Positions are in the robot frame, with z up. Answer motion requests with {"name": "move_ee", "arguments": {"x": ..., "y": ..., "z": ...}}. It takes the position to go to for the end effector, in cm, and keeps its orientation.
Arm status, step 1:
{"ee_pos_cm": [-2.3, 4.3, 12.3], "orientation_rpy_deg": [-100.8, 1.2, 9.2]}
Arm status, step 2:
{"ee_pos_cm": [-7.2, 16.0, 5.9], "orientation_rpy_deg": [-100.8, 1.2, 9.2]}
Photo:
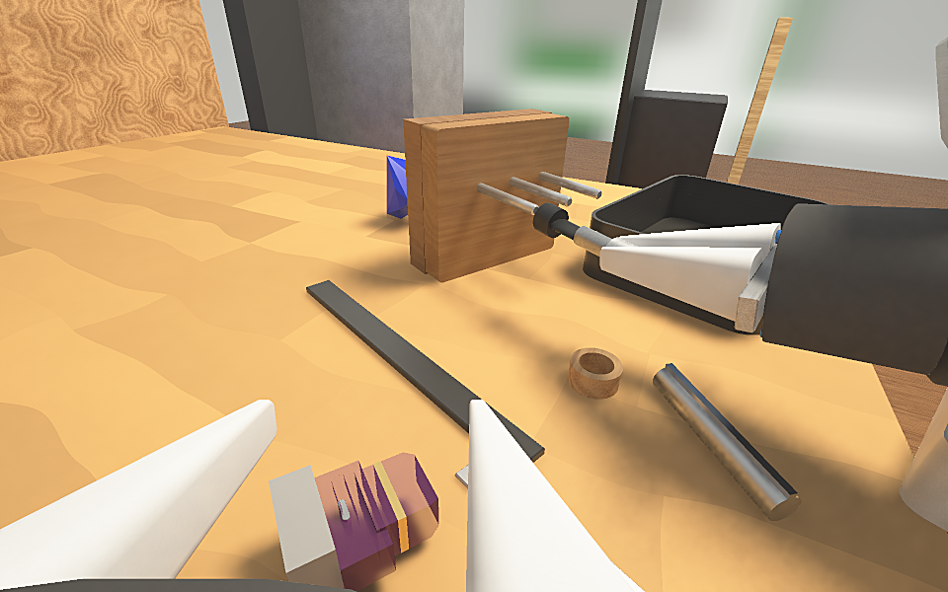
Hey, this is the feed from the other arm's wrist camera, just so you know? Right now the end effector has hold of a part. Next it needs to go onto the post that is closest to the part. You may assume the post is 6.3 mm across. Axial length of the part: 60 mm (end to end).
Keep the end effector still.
{"name": "move_ee", "arguments": {"x": -7.2, "y": 16.0, "z": 5.9}}
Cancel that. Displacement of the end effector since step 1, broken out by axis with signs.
[-4.9, 11.7, -6.4]
